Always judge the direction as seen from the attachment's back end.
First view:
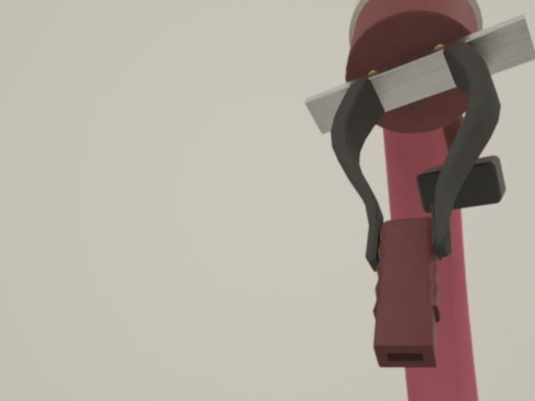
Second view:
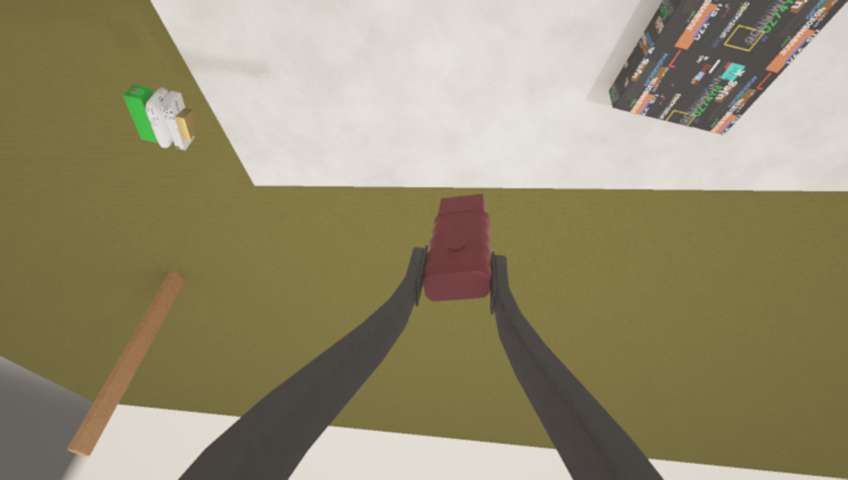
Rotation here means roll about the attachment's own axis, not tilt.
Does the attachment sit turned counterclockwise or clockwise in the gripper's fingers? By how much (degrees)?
counterclockwise, 12 degrees
